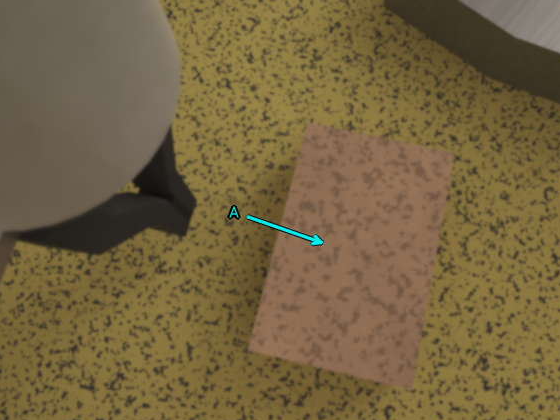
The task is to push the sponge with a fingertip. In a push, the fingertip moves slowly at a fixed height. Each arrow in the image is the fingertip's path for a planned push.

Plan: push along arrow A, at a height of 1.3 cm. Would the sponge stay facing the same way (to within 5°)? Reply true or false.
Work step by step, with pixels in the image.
The push goes from (248, 217) to (321, 242).
In the image, it goes mostly right.
The center of mass is at (353, 253).
The push's line passes through the center of mass.
Pushing right, through the center of mass, slides it with almost no turn.
Answer: true
